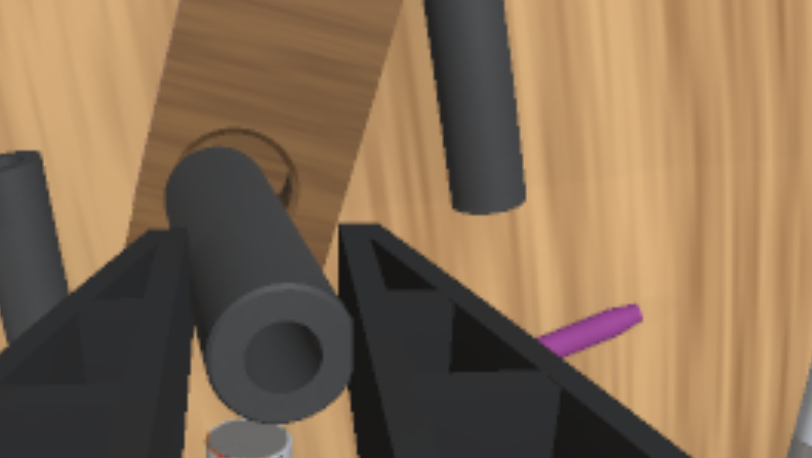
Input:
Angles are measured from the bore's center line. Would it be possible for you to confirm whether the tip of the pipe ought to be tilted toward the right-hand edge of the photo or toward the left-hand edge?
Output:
It ought to be tilted toward the right-hand edge.

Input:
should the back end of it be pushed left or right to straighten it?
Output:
left

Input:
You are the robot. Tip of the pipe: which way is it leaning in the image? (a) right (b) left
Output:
b

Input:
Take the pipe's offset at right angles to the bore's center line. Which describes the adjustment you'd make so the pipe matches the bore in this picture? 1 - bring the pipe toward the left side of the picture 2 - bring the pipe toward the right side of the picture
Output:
2

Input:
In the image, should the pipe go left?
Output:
No

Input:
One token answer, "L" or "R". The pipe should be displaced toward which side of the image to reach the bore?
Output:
R

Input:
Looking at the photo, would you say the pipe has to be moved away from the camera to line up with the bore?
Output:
Yes
